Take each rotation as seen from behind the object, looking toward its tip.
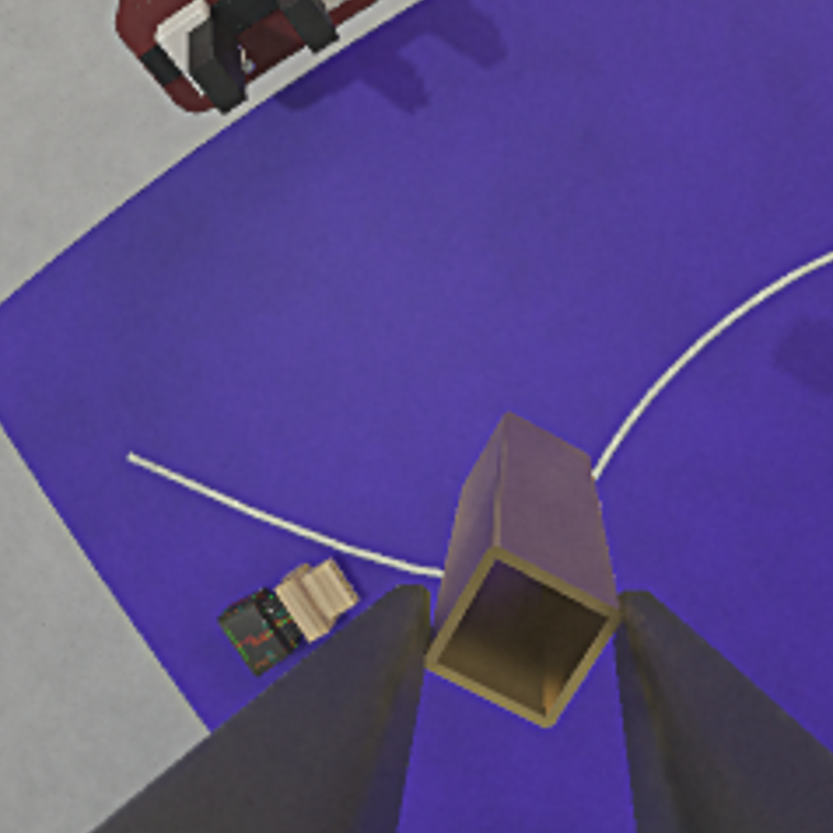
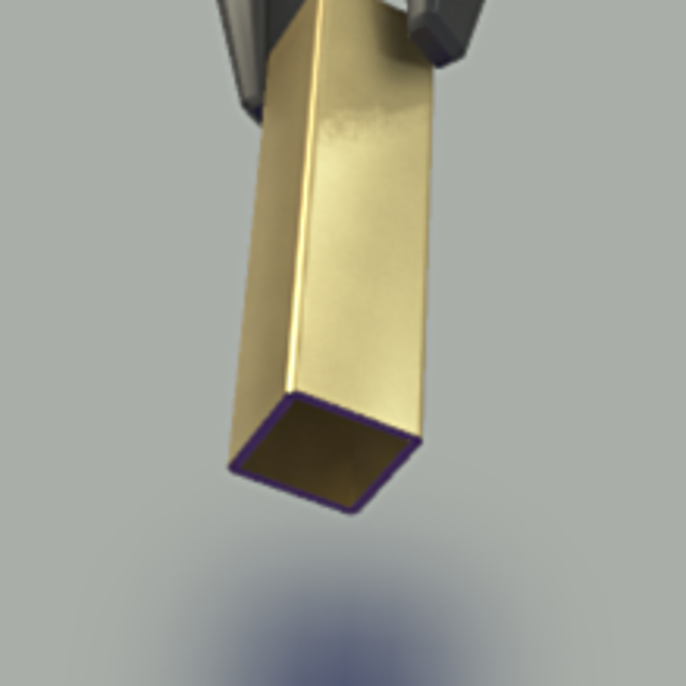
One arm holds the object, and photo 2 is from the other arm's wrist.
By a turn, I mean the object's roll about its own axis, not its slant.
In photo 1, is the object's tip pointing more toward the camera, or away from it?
away
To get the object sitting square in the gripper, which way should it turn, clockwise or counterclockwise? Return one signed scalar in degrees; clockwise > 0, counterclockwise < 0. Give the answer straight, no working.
-28
